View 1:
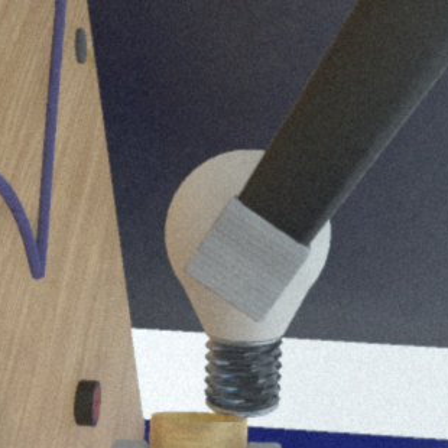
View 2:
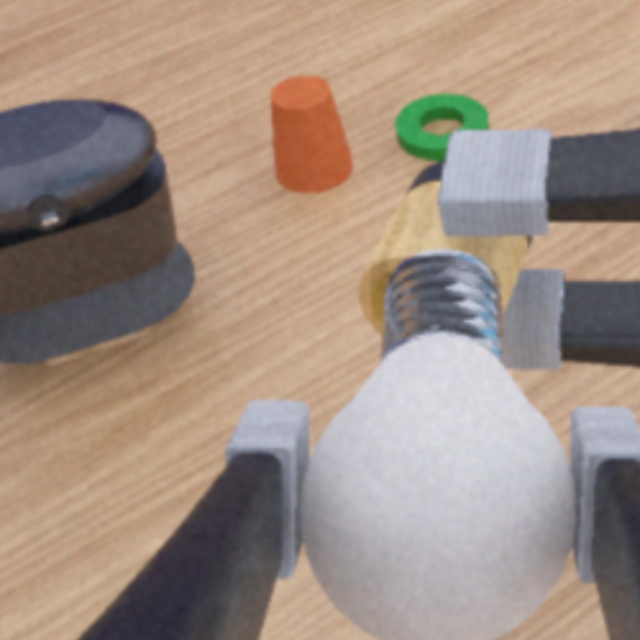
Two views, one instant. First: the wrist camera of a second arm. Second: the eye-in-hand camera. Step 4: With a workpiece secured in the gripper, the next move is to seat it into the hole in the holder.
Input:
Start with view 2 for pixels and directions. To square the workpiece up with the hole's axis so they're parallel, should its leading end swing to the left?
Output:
No
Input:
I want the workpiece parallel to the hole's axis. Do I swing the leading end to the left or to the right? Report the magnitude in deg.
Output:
Right, 16.4°
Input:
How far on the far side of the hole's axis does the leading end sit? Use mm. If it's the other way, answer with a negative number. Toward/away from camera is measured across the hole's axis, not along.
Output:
-10.5
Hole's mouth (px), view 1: (199, 416)
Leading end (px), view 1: (241, 404)
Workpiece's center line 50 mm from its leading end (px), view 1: (249, 170)
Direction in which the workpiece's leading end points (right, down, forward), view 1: [-0.01, 0.96, 0.29]
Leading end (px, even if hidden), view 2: (443, 288)
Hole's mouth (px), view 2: (425, 311)
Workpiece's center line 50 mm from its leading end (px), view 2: (436, 602)
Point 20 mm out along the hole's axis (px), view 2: (380, 410)
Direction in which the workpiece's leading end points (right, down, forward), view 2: [-0.01, -0.68, 0.73]
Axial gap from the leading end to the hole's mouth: 3.6 mm
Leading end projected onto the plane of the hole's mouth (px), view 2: (451, 271)
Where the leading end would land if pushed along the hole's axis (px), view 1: (241, 420)
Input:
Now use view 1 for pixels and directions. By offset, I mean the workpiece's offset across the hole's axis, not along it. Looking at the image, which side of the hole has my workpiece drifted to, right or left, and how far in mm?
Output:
Right, 9.4 mm
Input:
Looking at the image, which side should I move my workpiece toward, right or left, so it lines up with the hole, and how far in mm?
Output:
Left, 9.4 mm
